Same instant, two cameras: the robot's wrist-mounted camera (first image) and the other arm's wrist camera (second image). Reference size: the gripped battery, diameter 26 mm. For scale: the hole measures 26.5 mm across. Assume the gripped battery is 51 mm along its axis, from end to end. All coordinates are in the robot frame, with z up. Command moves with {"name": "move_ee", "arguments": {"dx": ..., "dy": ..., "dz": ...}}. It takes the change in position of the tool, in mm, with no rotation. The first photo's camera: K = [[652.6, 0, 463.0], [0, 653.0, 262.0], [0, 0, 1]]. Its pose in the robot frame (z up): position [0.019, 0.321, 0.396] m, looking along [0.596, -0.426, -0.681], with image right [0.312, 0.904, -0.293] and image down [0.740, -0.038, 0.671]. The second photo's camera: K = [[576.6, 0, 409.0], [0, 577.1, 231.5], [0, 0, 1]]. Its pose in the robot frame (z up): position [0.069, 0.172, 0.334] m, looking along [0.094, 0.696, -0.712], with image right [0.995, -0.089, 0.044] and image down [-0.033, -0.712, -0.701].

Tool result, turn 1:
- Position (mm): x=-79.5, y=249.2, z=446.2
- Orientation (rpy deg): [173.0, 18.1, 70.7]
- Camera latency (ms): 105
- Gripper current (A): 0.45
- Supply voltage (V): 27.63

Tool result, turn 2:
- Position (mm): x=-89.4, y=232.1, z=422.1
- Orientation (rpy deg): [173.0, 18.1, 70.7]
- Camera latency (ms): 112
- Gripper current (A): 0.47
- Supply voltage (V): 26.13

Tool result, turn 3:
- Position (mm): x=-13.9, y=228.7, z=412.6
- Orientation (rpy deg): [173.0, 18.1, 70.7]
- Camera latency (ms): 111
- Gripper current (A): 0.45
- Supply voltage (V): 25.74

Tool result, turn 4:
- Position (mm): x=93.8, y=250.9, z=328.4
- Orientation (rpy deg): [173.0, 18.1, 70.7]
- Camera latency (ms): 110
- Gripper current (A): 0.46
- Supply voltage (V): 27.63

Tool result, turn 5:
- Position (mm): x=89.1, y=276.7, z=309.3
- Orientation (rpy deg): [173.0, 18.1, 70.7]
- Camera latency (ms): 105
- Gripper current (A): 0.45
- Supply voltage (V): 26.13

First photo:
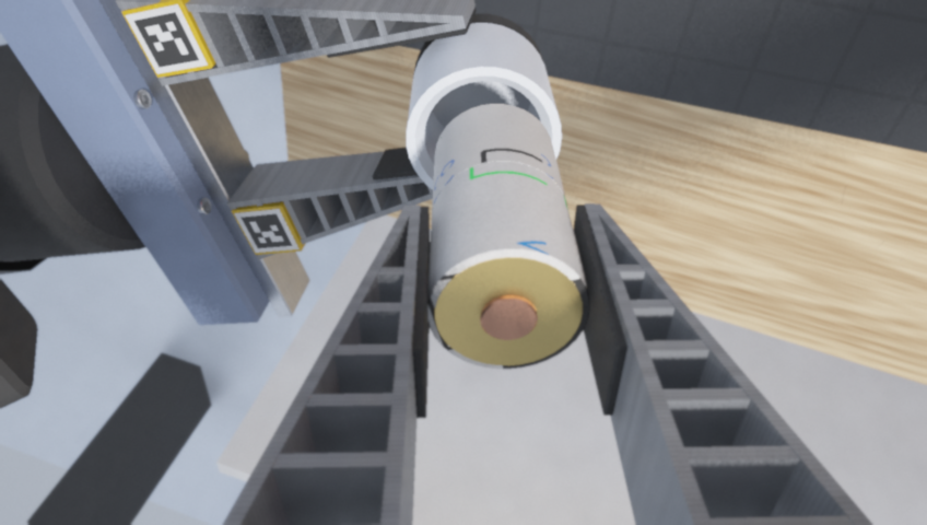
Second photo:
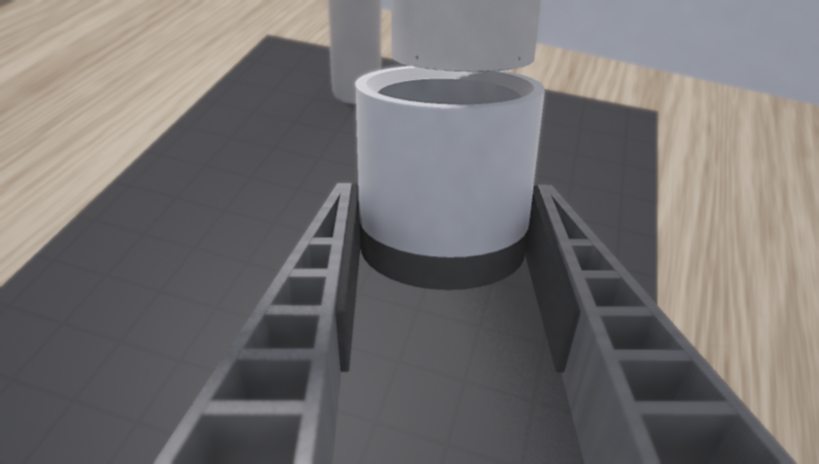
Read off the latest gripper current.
0.45 A
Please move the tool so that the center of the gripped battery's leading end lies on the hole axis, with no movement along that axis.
{"name": "move_ee", "arguments": {"dx": -2.4, "dy": -1.4, "dz": 0.5}}
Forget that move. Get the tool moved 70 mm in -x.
{"name": "move_ee", "arguments": {"dx": -70.0, "dy": 0.0, "dz": 0.0}}
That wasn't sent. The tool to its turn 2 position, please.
{"name": "move_ee", "arguments": {"dx": -178.5, "dy": -44.6, "dz": 112.8}}
